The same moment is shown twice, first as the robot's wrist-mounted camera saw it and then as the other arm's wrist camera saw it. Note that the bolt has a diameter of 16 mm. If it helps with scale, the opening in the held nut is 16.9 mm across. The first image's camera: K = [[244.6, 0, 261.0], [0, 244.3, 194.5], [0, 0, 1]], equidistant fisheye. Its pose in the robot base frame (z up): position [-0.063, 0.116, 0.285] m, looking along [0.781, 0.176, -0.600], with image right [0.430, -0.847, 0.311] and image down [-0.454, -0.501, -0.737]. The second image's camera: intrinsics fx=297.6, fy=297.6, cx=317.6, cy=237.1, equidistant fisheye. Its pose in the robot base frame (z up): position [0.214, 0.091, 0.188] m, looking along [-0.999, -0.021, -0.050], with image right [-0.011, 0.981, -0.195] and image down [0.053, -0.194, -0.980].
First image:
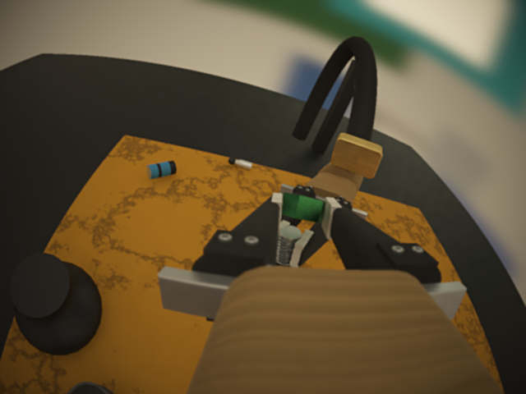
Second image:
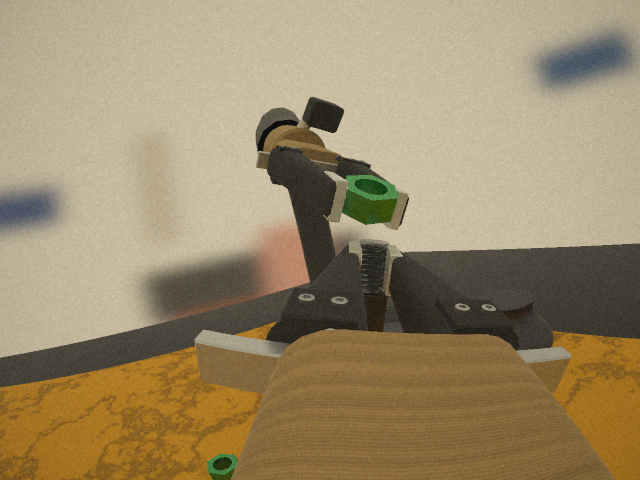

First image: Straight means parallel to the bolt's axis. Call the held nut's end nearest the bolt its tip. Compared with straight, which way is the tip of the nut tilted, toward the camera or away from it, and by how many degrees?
Toward the camera, 30°
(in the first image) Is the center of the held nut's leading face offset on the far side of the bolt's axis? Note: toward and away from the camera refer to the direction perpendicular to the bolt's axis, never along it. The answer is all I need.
No
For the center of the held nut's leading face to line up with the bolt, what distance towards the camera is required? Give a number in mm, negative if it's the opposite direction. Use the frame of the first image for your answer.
-4.6
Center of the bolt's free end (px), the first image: (290, 231)
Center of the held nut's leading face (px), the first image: (301, 218)
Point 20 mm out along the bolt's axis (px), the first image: (296, 207)
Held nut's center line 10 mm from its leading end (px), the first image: (304, 203)
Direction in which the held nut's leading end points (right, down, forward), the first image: [-0.23, 0.97, -0.01]
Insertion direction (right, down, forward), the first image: [-0.11, 0.87, 0.48]
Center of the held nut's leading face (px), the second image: (365, 209)
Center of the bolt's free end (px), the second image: (374, 241)
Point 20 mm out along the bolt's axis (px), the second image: (377, 201)
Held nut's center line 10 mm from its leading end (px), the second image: (369, 192)
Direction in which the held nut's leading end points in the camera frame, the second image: [-0.13, 0.80, 0.59]
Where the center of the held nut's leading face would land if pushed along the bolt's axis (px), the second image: (363, 239)
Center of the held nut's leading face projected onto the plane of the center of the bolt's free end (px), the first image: (296, 237)
